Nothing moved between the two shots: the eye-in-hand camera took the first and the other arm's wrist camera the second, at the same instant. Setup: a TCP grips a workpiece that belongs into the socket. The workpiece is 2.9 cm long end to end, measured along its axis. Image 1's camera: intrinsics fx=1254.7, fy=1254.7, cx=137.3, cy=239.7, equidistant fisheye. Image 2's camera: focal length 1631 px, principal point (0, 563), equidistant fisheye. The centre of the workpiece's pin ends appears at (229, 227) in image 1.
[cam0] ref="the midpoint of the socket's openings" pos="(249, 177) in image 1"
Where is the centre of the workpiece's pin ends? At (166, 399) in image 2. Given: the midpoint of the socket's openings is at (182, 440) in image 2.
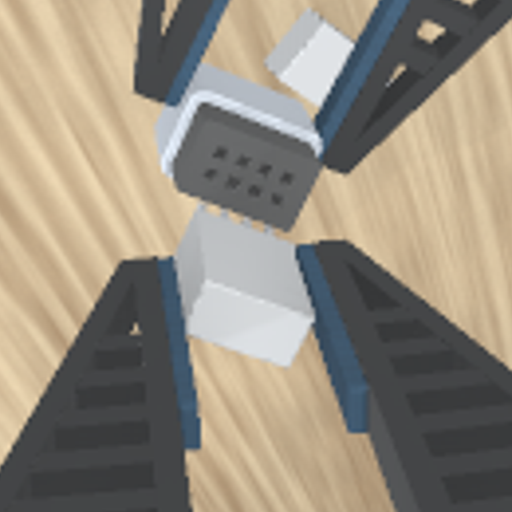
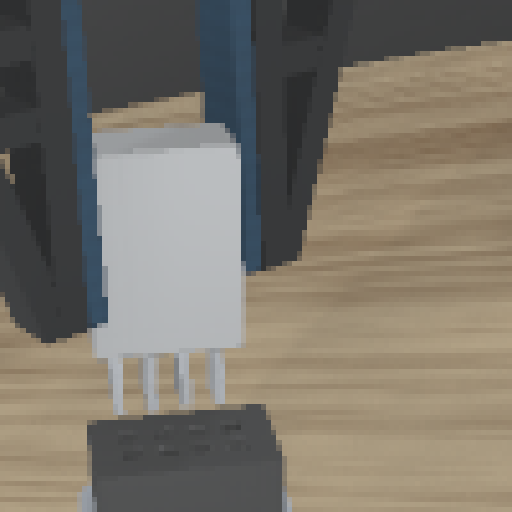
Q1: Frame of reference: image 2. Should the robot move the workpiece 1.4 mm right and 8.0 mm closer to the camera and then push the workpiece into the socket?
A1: Yes. It's already straight, so go ahead.
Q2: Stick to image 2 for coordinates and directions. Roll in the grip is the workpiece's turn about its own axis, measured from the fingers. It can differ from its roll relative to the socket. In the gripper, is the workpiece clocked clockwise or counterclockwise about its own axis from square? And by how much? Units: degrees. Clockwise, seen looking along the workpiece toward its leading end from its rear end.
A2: clockwise, 26 deg
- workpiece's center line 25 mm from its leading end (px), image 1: (245, 312)
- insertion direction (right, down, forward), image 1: [-0.05, -0.43, 0.90]
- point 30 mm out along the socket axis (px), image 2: (165, 158)
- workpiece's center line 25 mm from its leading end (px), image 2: (157, 173)
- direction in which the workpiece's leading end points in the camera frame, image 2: [0.08, 0.84, 0.53]
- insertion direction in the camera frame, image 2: [0.11, 0.83, 0.55]
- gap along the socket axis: 0.4 mm
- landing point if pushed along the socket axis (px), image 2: (166, 402)
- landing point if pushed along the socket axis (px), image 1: (229, 226)
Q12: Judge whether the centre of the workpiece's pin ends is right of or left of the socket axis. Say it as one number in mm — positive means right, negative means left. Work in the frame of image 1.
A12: -4.8
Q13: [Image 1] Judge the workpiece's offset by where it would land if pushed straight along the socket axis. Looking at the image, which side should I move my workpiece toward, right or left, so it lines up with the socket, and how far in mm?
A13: Right, 4.8 mm
